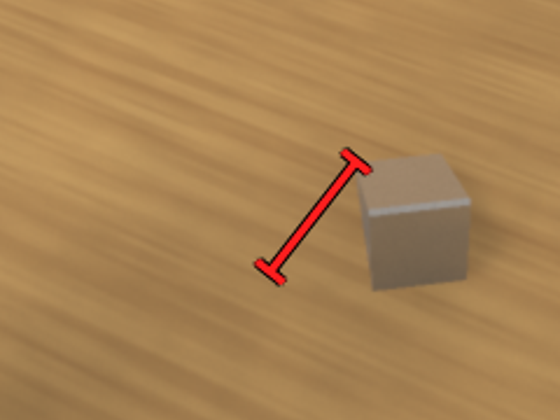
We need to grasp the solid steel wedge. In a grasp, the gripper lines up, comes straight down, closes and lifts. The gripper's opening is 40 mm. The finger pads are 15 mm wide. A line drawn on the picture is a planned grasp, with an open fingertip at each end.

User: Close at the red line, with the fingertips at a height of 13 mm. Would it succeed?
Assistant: No.
